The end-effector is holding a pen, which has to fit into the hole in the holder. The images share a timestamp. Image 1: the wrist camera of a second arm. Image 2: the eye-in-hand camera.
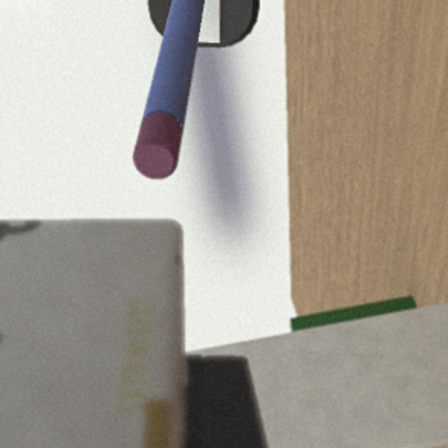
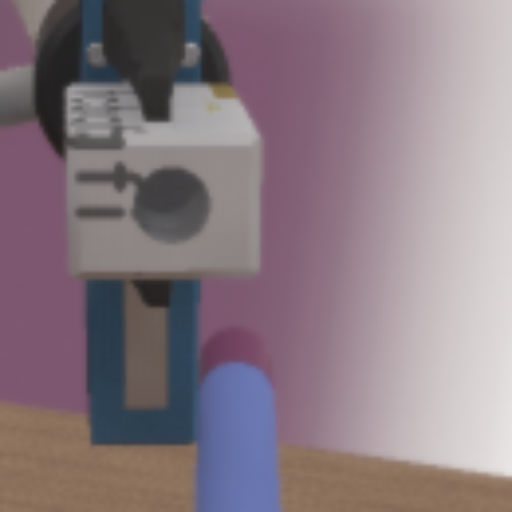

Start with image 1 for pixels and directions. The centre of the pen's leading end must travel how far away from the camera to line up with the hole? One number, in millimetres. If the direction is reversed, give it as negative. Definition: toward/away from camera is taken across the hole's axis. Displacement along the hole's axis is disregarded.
-4

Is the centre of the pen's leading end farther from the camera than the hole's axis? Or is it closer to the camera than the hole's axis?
farther

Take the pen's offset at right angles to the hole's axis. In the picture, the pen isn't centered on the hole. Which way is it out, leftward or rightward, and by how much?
Rightward, 8 mm

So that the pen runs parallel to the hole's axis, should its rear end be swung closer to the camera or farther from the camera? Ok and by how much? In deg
farther, 6°

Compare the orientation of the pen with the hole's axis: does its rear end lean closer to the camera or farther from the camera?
closer
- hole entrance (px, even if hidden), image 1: (90, 325)
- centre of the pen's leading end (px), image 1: (154, 161)
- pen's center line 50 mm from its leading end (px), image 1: (174, 71)
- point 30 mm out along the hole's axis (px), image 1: (107, 228)
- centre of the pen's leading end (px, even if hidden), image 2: (235, 358)
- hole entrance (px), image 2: (171, 205)
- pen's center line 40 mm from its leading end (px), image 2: (237, 475)
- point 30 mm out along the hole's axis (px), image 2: (183, 246)
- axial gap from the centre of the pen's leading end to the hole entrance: 70 mm
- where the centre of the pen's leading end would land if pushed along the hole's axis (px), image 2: (198, 242)
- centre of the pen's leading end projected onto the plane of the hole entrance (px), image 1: (137, 351)

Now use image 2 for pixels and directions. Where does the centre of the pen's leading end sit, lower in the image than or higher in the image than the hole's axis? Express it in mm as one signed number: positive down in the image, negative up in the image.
7
